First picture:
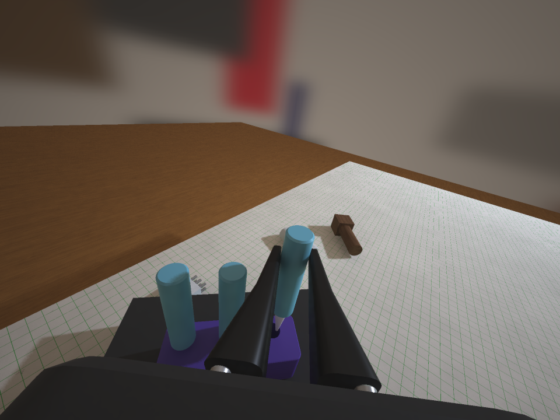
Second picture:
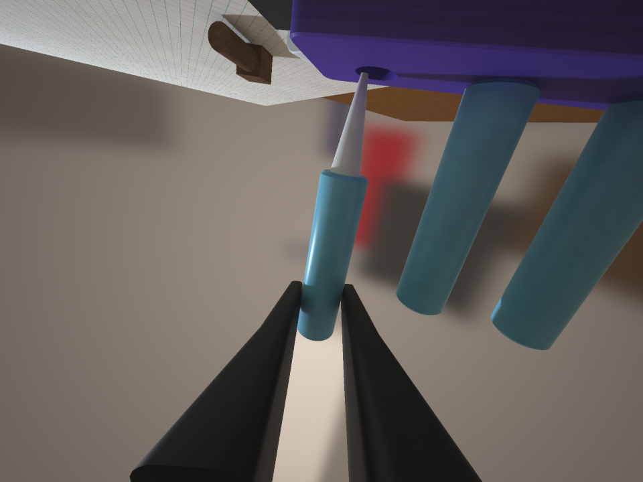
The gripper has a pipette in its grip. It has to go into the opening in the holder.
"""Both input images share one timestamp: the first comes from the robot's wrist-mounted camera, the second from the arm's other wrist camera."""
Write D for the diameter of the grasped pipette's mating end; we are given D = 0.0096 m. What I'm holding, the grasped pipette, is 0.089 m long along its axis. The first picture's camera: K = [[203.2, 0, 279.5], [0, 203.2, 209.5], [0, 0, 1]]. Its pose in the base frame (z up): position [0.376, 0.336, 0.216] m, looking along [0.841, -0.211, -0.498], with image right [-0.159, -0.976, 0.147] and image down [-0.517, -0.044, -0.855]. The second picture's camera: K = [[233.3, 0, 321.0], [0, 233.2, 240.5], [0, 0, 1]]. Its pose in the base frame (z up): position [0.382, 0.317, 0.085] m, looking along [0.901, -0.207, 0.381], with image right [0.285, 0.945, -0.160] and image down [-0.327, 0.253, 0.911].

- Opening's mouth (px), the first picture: (272,330)
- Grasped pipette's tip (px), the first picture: (276,329)
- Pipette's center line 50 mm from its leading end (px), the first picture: (287,284)
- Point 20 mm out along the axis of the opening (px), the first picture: (276,314)
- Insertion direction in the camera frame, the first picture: [-0.15, 0.85, 0.50]
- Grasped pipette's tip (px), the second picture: (364,73)
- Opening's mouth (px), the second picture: (375,73)
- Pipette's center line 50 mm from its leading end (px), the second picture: (331,242)
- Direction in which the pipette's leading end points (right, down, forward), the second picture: [0.16, -0.91, -0.38]
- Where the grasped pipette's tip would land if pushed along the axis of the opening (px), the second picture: (364,72)
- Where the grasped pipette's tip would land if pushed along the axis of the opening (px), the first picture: (276,329)

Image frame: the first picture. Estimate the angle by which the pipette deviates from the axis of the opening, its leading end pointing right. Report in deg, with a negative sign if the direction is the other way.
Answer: 0

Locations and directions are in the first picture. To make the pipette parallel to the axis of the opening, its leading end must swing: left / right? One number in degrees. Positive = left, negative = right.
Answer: 0

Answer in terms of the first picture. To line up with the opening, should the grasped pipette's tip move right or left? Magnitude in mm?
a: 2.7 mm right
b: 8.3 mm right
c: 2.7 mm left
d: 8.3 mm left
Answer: c

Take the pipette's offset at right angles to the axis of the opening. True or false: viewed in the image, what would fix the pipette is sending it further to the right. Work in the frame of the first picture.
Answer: False

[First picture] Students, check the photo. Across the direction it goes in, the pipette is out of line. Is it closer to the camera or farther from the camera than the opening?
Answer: Farther
